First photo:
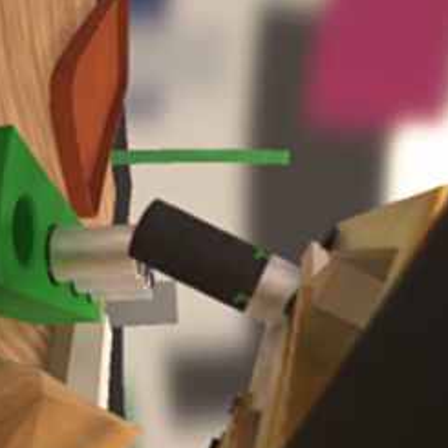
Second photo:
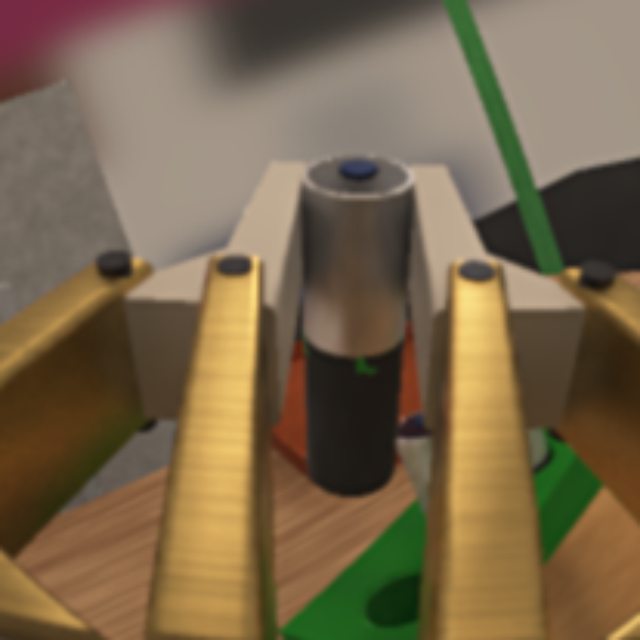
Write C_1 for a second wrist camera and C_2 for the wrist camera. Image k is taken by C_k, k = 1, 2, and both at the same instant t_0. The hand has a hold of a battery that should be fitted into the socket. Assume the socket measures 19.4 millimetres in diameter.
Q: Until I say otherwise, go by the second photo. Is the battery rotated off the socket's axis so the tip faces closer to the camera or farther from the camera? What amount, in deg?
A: Farther, 24°
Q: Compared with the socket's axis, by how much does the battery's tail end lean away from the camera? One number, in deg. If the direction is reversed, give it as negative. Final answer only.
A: -24
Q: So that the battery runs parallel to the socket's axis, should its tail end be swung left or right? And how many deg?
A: Left, 17°
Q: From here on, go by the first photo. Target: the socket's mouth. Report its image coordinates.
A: (26, 232)
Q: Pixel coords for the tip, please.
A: (143, 227)
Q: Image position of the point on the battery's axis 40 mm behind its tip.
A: (271, 290)
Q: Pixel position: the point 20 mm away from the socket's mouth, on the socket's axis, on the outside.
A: (91, 228)
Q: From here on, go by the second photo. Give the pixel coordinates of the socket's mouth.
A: (403, 595)
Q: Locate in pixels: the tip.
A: (351, 467)
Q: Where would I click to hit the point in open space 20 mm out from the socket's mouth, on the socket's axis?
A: (372, 527)
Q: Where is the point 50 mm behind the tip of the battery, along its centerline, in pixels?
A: (356, 256)
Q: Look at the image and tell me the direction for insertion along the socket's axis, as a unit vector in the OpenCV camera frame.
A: [0.35, 0.93, 0.06]
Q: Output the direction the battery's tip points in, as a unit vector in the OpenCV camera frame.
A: [-0.02, 0.92, 0.39]
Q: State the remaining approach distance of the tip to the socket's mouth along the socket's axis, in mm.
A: 35.1 mm
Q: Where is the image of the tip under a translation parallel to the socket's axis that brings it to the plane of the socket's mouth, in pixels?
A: (406, 593)
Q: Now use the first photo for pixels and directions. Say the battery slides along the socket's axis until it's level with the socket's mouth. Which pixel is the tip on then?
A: (27, 233)
